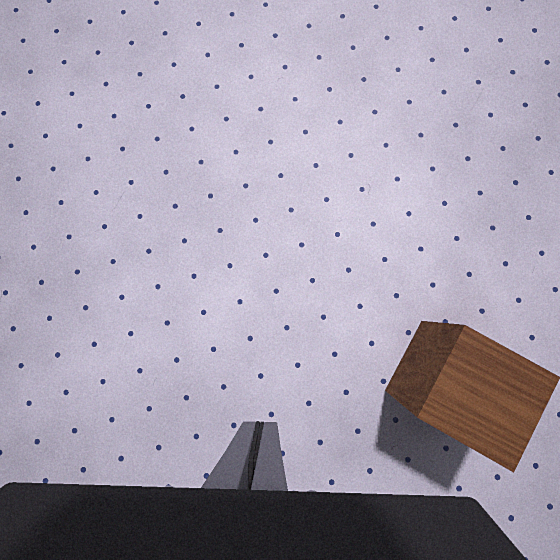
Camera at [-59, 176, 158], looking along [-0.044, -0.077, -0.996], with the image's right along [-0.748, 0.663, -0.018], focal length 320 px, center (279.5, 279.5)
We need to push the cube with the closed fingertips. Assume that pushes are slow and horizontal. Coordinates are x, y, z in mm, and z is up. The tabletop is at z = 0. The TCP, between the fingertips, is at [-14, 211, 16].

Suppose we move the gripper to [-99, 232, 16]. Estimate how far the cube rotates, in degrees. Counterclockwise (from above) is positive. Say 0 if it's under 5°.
-21
